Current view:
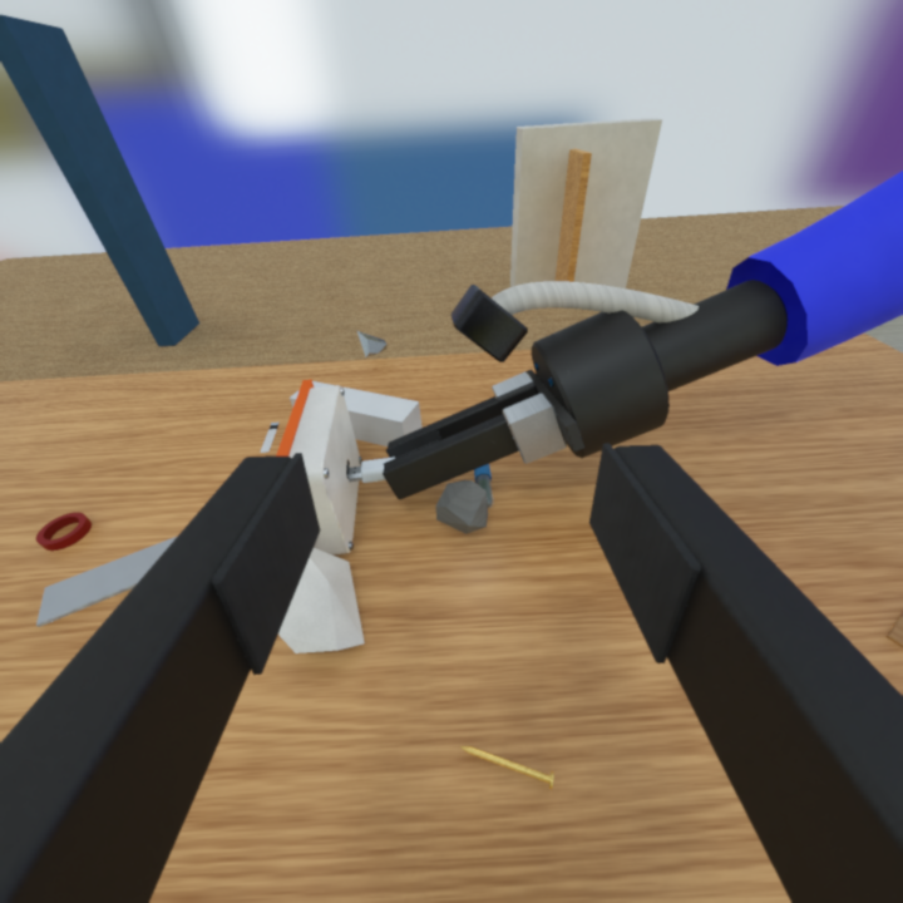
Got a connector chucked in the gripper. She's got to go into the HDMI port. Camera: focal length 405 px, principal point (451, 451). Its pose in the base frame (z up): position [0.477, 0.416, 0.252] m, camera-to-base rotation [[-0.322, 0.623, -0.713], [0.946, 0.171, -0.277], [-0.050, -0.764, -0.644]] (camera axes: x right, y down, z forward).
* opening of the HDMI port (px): (347, 467)
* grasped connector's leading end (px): (349, 473)
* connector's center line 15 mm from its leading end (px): (371, 470)
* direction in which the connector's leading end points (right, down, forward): [-0.99, 0.13, -0.08]

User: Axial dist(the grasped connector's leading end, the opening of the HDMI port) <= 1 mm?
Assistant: yes
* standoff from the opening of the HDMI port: 0 mm
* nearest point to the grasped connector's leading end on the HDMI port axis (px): (348, 467)
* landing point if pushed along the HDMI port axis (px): (348, 474)

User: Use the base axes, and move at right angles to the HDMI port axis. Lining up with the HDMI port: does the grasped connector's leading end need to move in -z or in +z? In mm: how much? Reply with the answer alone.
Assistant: 4 mm +z

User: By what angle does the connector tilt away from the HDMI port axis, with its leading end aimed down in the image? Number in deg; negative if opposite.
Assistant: 2

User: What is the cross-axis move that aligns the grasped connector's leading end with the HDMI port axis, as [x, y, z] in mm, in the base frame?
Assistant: [-2.1, -1.0, 3.7]

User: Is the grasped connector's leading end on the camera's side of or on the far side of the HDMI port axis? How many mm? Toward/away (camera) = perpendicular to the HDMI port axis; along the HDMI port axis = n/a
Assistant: Can't tell exactly from this view: probably between 3 mm to the camera's side and 14 mm to the far side. A closer look or another angle would help.

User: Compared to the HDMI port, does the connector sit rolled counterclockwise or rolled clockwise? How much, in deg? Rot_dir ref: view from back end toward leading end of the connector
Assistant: Can't tell exactly from this view: probably between 31° clockwise and 3° clockwise. I'd look again from closer, or from another side.

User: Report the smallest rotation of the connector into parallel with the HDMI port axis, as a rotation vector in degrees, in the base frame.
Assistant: [0, 0, -3]
